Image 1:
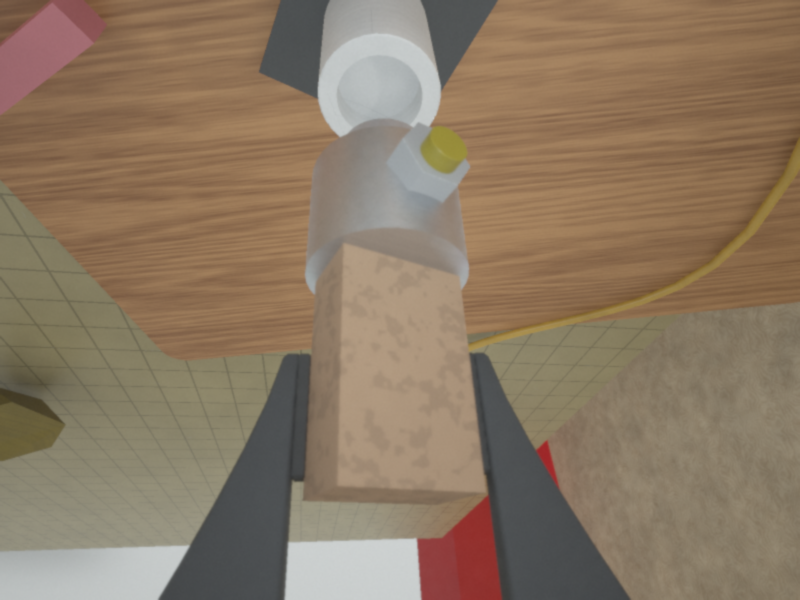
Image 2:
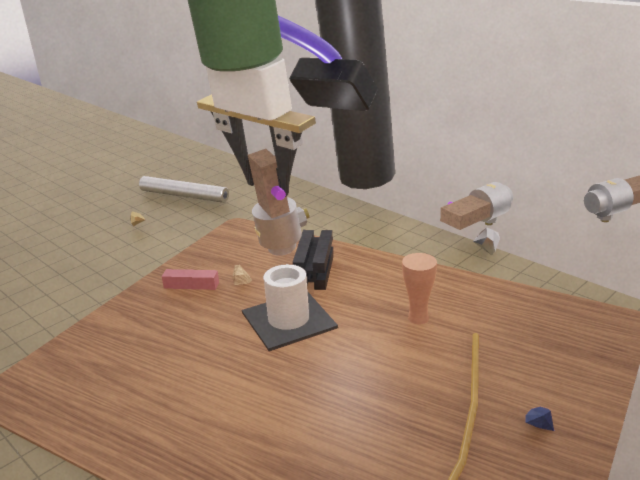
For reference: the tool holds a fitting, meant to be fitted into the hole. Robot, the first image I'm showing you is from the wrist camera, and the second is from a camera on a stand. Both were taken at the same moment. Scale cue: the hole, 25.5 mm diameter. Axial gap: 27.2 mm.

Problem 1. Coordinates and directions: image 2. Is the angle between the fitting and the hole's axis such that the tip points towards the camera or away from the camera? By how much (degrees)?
5 degrees away

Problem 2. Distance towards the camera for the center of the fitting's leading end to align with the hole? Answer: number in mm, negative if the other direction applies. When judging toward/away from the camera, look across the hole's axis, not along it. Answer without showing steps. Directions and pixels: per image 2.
0

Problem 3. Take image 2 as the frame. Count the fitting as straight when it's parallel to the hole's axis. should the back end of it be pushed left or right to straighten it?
right

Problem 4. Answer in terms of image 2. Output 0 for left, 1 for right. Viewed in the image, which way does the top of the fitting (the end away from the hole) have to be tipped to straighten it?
1
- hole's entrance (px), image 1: (379, 98)
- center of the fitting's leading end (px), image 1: (383, 154)
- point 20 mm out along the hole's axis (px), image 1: (382, 138)
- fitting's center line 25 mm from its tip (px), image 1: (386, 229)
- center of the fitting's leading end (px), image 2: (282, 247)
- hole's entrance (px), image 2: (284, 275)
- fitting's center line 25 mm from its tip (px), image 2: (277, 222)
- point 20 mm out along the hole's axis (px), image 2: (282, 255)
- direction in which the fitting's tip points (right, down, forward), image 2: [0.14, 0.82, 0.55]
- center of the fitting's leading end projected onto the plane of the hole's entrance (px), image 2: (284, 275)
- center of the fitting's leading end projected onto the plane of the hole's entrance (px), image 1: (380, 98)

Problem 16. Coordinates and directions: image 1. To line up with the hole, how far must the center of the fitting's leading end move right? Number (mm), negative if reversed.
0

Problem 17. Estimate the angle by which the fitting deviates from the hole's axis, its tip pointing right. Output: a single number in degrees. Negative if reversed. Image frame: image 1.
+1
